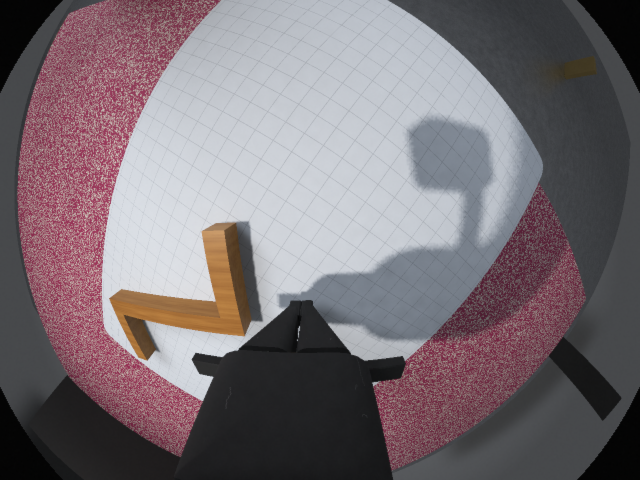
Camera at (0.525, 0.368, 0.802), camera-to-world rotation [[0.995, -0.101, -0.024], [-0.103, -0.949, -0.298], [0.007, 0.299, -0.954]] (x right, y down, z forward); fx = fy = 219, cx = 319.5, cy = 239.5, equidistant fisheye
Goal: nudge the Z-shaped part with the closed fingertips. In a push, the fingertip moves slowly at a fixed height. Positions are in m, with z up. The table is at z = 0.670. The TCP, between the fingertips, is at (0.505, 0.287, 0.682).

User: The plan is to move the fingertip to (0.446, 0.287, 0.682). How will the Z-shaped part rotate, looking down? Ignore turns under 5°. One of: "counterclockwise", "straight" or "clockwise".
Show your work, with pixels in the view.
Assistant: The push goes from (301, 305) to (220, 309).
In the view, it goes mostly left.
The center of mass is at (168, 310).
The push's line passes through the center of mass.
Pushing left, through the center of mass, slides it with almost no turn.
Answer: straight
